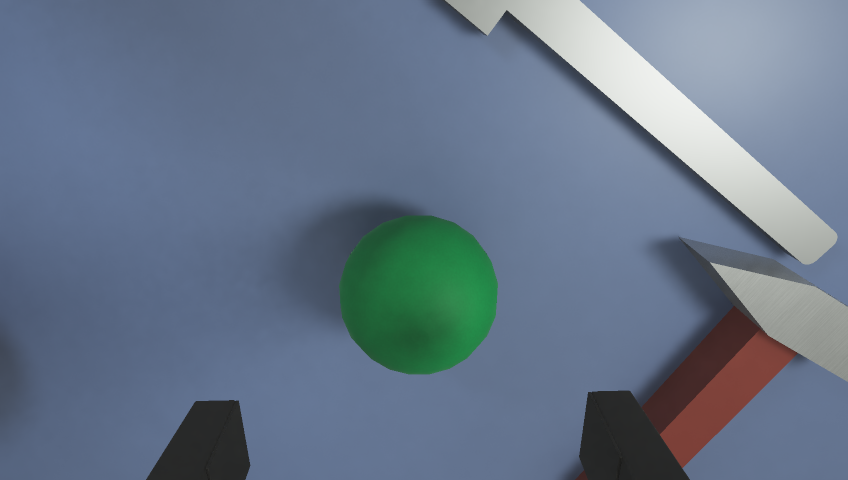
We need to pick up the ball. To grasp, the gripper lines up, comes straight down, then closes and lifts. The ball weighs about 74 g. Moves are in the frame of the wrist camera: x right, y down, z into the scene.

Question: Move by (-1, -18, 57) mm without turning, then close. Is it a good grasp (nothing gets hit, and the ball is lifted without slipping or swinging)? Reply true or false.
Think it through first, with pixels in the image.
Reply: Open fingertips: (296, 324) and (531, 319)
Their height above the table: 53 mm
Way in: clear.
The fingers overlap it by 9 mm from their tips.
They meet a corner or a slope.
That's too steep for friction to hold.
Answer: false
